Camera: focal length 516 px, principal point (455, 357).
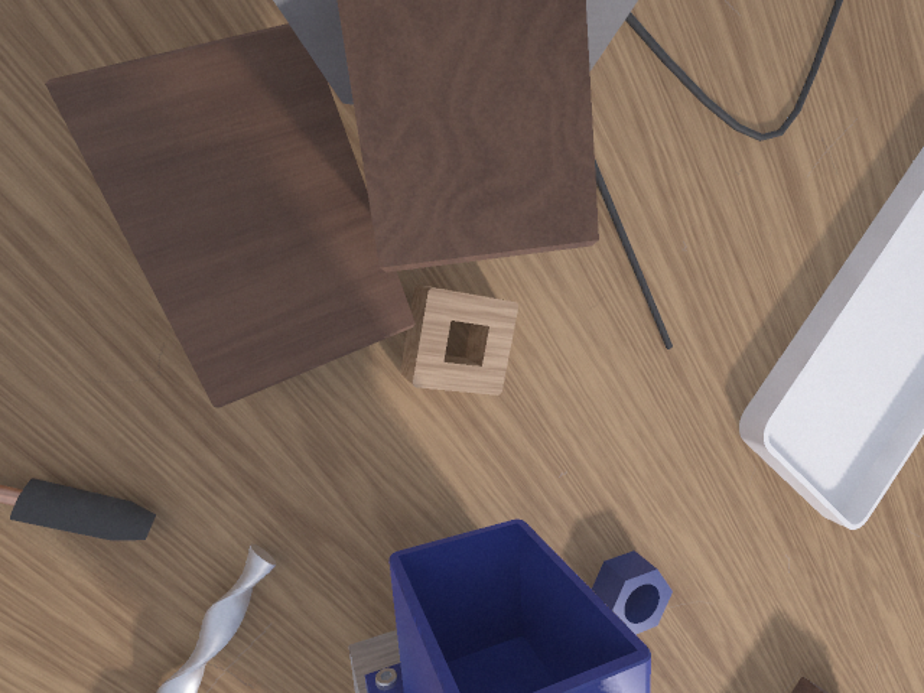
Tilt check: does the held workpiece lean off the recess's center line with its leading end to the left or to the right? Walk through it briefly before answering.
Leading end at (479, 252)
30 mm back along its center line: (460, 83)
If it were straight, that would be at (469, 83)
The difference has a component of 9.0 px to the left
At about 5.53 px/mm, that's 9.0 / 5.53 = 1.6 mm
Its rear end leans asin(1.6 / 30) = 3° that way, so its leading end points to the right
So: right
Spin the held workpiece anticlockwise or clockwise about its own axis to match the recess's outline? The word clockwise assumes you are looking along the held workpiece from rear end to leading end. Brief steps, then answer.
Across its leading end, its midline runs from (400, 262) to (559, 241)
Matched to the recess, that would run from (402, 263) to (549, 241)
So it's rolled about 20° clockwise
So: anticlockwise
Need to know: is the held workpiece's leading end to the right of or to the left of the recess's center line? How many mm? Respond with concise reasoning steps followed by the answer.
Leading end at (479, 252), recess at (500, 596)
Gap along the axis ≈ 76.3 mm
Pushed straight in, it lands at (498, 591)
Its miss has a component of 0.9 px to the left
Scale that way ≈ 4.41 px/mm
Offset = 0.9 / 4.41 = 0.2 mm
So: left, 0.2 mm
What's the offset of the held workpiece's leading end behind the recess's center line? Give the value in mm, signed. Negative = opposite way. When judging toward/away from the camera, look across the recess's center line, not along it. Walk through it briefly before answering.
Leading end at (479, 252), recess at (500, 596)
Gap along the axis ≈ 76.3 mm
Pushed straight in, it lands at (498, 591)
Its miss has a component of 4.6 px away from the viewer
Scale that way ≈ 2.98 px/mm
Offset = 4.6 / 2.98 = 1.5 mm
So: 1.5
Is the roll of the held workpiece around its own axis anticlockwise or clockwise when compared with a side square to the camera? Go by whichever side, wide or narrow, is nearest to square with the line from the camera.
anticlockwise
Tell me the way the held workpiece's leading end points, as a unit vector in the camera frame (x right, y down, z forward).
[0.12, 0.96, 0.24]
